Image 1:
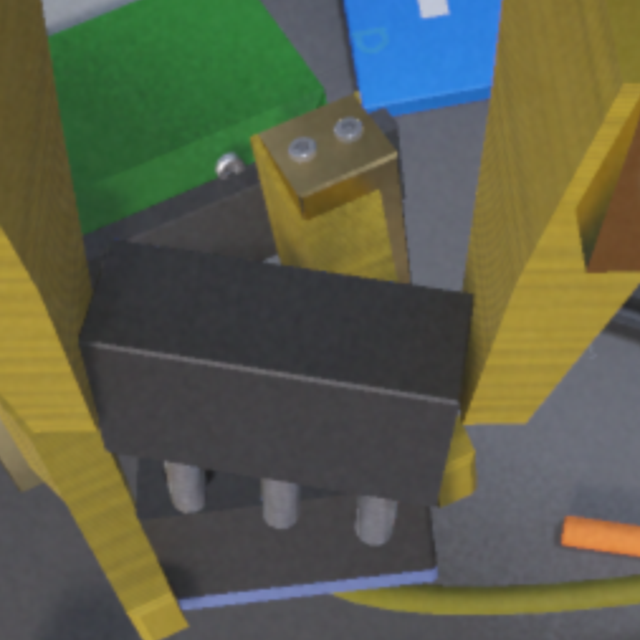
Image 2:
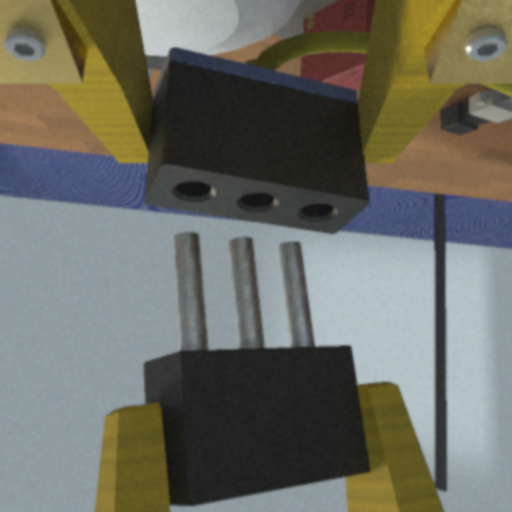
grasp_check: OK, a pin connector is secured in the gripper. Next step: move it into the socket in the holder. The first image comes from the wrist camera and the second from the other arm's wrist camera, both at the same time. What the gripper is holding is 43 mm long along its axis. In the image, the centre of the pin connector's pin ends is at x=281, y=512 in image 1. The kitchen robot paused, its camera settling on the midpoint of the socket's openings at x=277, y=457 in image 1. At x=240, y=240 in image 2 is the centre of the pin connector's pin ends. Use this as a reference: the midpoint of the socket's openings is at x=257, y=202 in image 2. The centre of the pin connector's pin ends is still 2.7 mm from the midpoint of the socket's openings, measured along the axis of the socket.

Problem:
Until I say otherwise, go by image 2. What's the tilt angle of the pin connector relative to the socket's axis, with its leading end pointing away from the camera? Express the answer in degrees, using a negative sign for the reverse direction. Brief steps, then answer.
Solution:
If it were straight, the pin connector would be seen about 65° from end-on
It's seen about 75° from end-on
Its tail end leans 75 - 65 = 10° away from the camera, so its leading end points toward the camera
Final answer: -10
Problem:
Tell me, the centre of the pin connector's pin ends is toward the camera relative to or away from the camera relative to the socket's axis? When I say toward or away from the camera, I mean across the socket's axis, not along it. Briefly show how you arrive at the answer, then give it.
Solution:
Image 2: leading end at x=240, y=240, socket at x=257, y=202
Image 1: leading end at x=281, y=512, socket at x=277, y=457
Let g be the gap along the axis, d the offset away from image 2's camera, and s the offset to the right in image 2
s ≈ -3.2 mm
In image 2 it looks 7.1 mm out along the axis: 0.88 g + 0.47 d + 0.01 s = 7.1
In image 1 it looks -6.9 mm out along the axis: 0.59 g - 0.8 d + 0.13 s = -6.9
Solving: g = 2.7 mm, d = 10.1 mm
Final answer: away
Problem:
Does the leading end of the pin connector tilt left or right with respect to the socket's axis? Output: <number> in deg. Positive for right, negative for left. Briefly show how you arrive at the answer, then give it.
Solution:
Leading end at x=240, y=240
30 mm back along its center line: x=257, y=404
If it were straight, that would be at x=240, y=402
The difference has a component of 16.9 px right
At about 5.81 px/mm, that's 16.9 / 5.81 = 2.9 mm
Its tail end leans asin(2.9 / 30) = 6° that way, so its leading end points left
Final answer: -6
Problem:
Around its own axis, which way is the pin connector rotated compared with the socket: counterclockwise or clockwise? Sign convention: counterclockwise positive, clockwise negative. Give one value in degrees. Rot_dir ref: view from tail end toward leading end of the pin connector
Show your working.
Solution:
Across its leading end, its midline runs from x=175, y=234 to x=297, y=244
Matched to the socket, that would run from x=168, y=240 to x=306, y=240
So it's rolled about 14° clockwise
Final answer: -14
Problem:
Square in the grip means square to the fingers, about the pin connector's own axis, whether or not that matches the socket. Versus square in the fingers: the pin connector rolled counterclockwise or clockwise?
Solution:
clockwise
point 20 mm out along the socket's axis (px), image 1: x=250, y=363
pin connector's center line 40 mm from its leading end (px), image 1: x=278, y=335
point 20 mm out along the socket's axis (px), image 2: x=259, y=309
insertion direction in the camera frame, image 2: [-0.01, -0.86, 0.52]
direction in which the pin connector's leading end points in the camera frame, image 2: [-0.11, -0.93, 0.36]
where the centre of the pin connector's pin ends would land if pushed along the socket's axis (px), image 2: x=240, y=227
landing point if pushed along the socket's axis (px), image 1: x=284, y=523
